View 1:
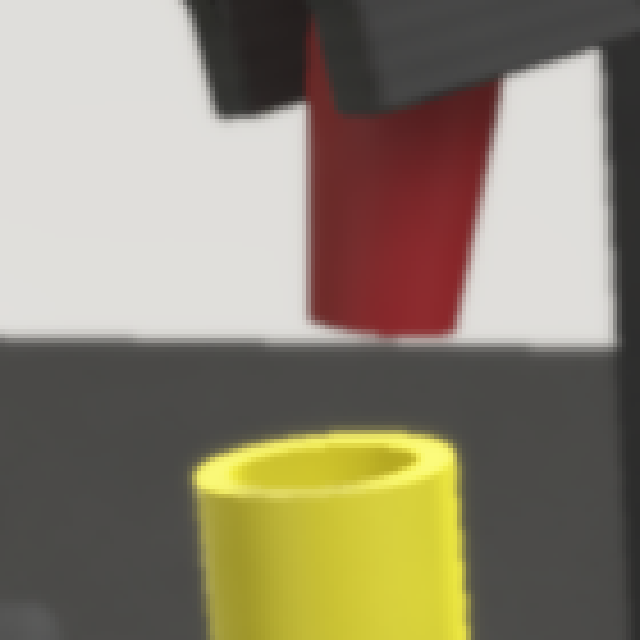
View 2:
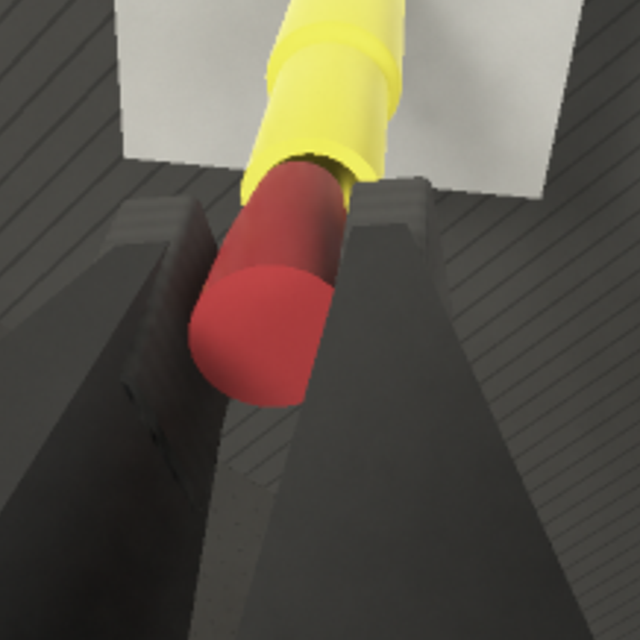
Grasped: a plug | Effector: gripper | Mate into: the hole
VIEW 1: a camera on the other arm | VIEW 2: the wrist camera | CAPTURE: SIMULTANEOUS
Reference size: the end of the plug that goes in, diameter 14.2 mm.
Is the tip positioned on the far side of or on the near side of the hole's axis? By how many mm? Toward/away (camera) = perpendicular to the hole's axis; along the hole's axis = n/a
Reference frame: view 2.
5 mm to the near side
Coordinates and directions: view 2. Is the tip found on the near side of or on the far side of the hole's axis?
near side
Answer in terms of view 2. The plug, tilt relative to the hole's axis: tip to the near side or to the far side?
far side
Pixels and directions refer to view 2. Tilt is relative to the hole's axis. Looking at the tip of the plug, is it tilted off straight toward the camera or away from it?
Away
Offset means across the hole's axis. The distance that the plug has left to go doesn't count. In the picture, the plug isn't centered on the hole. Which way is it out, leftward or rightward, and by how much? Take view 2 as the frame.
Leftward, 2 mm
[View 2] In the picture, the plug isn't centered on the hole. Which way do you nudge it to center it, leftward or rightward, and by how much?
Rightward, 2 mm
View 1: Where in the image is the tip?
(381, 323)
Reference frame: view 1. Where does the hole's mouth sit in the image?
(323, 465)
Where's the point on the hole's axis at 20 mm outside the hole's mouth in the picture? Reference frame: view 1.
(301, 197)
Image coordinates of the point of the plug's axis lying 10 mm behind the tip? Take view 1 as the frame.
(394, 188)
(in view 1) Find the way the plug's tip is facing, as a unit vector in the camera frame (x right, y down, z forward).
[-0.08, 0.95, 0.31]
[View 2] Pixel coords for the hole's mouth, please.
(312, 199)
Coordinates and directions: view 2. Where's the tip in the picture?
(299, 203)
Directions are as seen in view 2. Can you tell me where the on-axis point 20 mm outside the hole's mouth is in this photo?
(295, 285)
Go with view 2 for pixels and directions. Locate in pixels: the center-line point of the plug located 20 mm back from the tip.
(285, 273)
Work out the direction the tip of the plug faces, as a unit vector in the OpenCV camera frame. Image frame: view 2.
[-0.13, -0.37, 0.92]
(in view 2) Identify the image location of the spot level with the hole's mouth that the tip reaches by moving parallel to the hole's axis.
(307, 165)
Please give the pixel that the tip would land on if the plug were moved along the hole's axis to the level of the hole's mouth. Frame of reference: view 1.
(391, 454)
